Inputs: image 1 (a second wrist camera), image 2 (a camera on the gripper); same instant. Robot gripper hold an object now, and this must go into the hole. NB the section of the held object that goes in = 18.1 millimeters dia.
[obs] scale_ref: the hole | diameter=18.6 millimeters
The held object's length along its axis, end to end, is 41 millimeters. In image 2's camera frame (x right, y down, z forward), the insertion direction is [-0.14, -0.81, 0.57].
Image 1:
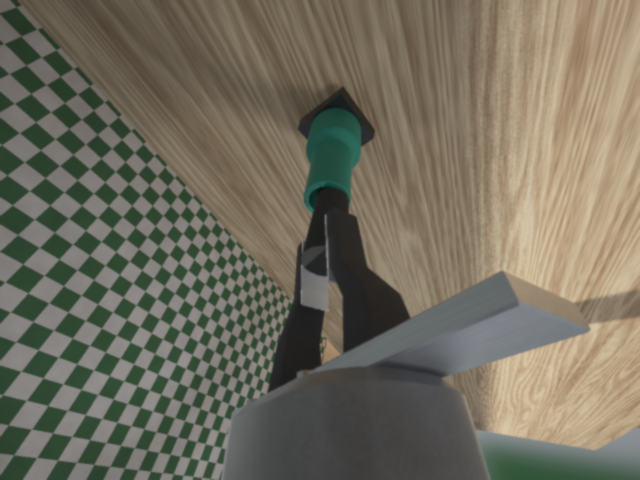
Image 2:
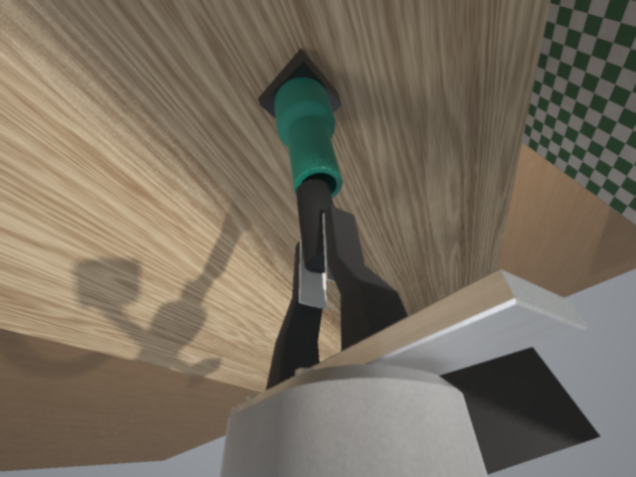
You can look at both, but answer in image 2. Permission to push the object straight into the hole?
Not yet. Shift the object 3.3 mm right and 1.0 mm to the near side. Then slide it straight in.

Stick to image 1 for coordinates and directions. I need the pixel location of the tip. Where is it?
[332, 200]

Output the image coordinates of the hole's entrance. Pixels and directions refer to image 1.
[326, 201]

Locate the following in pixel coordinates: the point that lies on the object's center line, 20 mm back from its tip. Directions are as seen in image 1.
[329, 227]

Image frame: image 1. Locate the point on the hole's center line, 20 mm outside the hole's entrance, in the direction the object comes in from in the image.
[323, 228]

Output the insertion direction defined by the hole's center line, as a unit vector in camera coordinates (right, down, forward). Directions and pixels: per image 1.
[0.10, -0.72, 0.69]

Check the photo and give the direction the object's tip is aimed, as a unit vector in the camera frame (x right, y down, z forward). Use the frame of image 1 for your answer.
[0.12, -0.71, 0.69]

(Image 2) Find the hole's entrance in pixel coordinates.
[318, 186]

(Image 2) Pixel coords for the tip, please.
[312, 191]

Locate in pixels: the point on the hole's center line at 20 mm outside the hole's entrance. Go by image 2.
[324, 218]

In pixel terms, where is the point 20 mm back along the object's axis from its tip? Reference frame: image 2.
[319, 223]

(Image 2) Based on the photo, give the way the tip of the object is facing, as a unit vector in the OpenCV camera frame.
[-0.16, -0.81, 0.56]

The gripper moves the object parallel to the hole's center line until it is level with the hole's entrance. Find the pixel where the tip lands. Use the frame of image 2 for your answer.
[312, 189]

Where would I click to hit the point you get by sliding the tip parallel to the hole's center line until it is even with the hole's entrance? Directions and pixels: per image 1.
[333, 199]

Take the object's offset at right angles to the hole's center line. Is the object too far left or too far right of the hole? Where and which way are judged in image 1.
right

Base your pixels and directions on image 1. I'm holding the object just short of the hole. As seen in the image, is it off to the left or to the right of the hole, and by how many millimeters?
To the right, 3.0 mm
